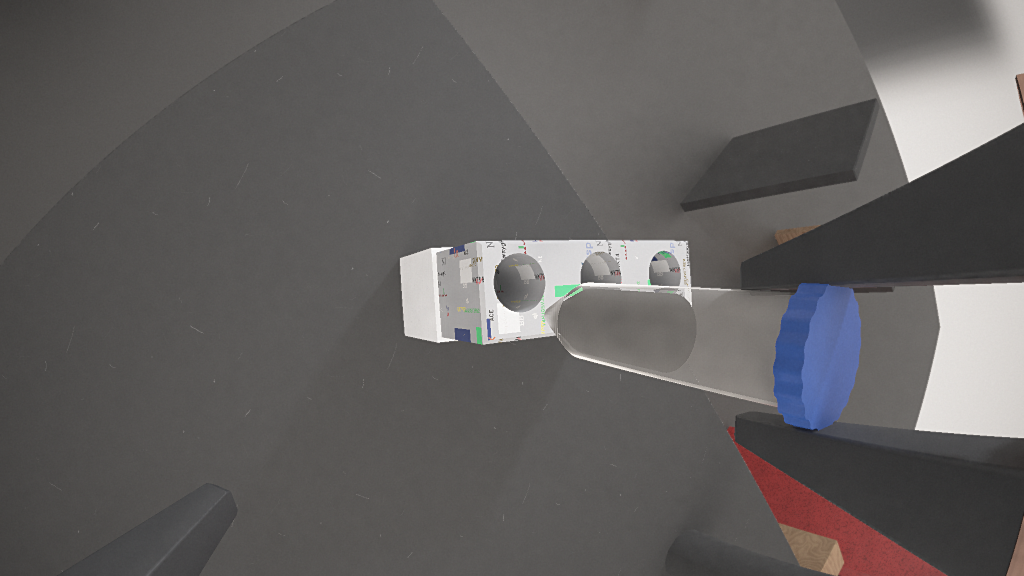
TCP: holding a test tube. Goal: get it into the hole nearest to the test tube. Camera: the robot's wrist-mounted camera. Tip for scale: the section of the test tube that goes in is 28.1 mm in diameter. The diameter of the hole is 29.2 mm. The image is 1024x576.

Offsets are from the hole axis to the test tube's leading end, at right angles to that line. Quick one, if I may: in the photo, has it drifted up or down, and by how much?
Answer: Down, 15 mm

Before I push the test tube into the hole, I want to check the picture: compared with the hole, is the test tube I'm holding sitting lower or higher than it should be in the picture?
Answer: lower

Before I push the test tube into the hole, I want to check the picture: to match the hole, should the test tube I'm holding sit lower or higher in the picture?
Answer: higher

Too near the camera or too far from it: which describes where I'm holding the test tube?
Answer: Too near the camera.

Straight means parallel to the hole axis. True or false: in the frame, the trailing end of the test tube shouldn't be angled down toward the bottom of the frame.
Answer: True

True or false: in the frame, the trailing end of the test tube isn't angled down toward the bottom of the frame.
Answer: False

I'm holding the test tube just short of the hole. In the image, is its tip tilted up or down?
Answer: Up
